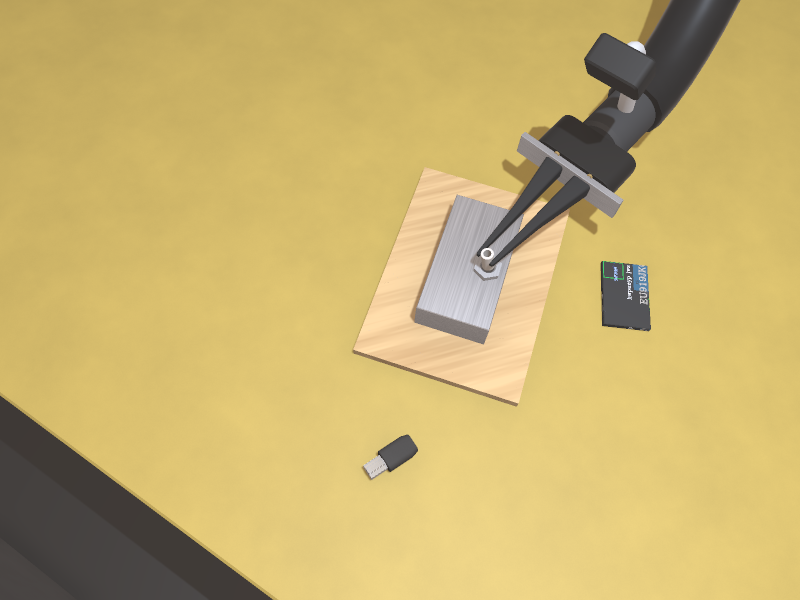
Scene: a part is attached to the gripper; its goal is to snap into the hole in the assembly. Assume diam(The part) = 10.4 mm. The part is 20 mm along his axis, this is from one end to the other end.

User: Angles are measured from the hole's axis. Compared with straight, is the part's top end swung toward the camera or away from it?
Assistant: The top end is swung toward the camera.

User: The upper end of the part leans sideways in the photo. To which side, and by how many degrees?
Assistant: Left, 10.0°

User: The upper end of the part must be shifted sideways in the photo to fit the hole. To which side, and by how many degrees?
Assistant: Right, 10.0°
